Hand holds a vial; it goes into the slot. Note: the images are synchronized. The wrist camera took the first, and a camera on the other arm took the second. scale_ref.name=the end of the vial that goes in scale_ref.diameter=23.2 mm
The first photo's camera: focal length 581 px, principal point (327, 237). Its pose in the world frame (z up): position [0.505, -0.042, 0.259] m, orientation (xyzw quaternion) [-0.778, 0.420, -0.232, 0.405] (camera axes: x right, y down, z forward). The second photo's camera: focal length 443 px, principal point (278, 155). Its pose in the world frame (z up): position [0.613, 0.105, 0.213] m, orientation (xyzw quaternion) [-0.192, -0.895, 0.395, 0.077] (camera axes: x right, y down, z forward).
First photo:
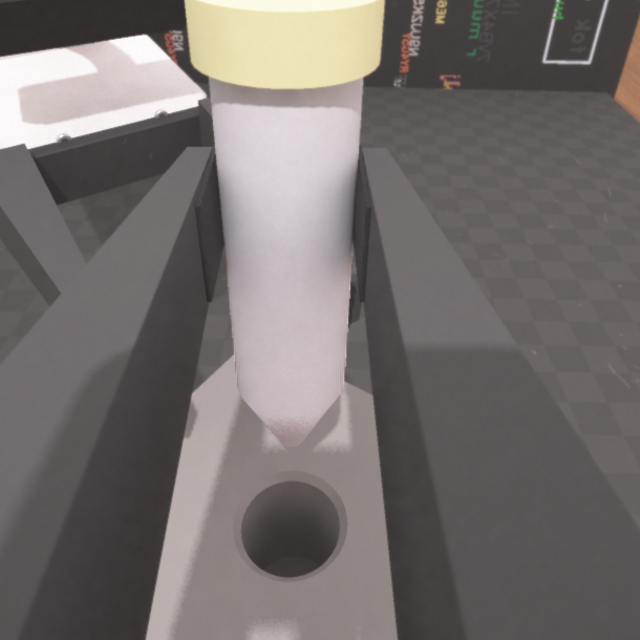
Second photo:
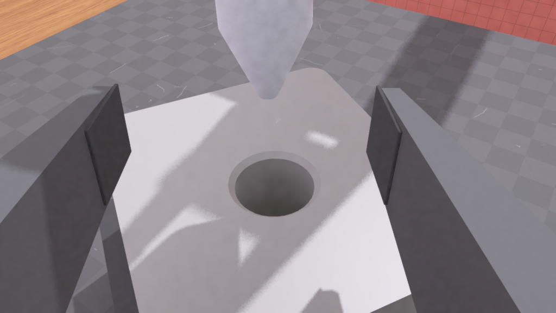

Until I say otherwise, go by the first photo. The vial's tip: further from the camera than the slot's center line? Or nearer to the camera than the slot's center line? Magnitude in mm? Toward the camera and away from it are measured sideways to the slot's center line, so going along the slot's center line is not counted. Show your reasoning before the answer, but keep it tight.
The first photo: tip at (291, 436), slot at (290, 521)
The second photo: tip at (268, 93), slot at (274, 181)
Let g be the gap along the axis, d the offset away from the first photo's camera, and s the offset to the right in the first photo
s ≈ 0.8 mm
In the first photo it looks 18.1 mm out along the axis: 0.49 g + 0.87 d = 18.1
In the second photo it looks 24.5 mm out along the axis: 0.7 g - 0.62 d + 0.37 s = 24.5
Solving: g = 35.4 mm, d = 0.9 mm
So: 0.9 mm further
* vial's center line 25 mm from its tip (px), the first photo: (290, 361)
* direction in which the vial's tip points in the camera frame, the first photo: [-0.03, 0.82, 0.56]
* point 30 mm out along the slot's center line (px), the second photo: (272, 108)
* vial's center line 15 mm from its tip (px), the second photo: (266, 44)
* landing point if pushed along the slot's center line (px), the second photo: (271, 182)
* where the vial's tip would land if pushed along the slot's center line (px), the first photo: (293, 519)

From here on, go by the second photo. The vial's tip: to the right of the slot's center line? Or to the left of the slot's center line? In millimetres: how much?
1.0 mm left

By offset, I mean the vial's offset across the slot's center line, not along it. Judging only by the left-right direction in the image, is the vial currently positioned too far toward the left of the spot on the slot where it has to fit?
Yes
